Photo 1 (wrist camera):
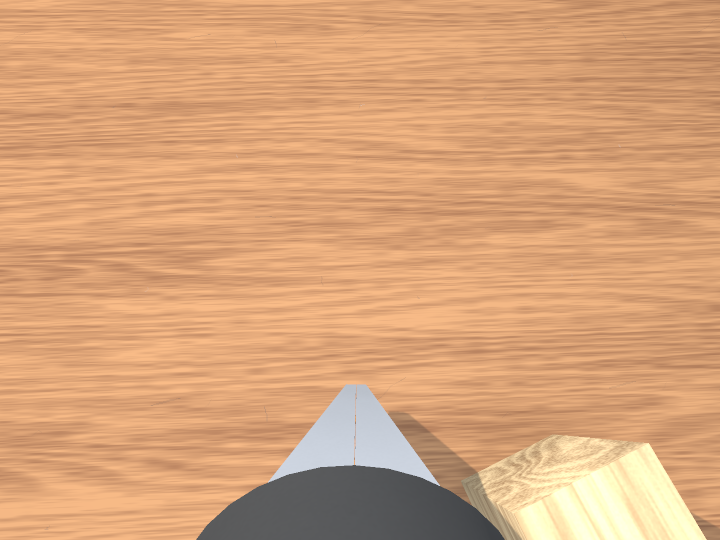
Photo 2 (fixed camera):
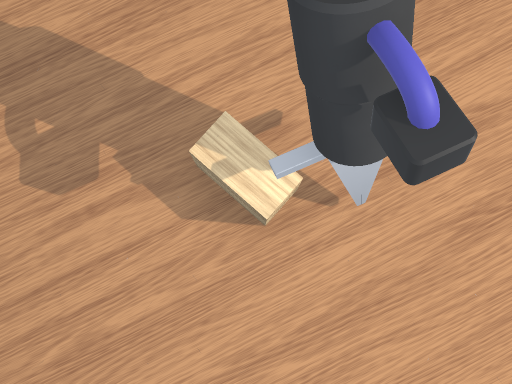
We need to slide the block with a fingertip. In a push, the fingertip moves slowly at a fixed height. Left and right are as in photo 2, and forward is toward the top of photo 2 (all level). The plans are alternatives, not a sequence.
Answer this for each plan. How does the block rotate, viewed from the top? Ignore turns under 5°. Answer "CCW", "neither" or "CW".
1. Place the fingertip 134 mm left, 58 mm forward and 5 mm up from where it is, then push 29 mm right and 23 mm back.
neither
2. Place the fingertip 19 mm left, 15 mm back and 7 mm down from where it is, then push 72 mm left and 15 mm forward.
CW
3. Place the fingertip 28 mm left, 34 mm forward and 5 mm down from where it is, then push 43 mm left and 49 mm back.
CW
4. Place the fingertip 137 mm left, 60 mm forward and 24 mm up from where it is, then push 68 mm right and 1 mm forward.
CW
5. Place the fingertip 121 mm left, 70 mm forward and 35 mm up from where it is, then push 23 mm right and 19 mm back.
CW
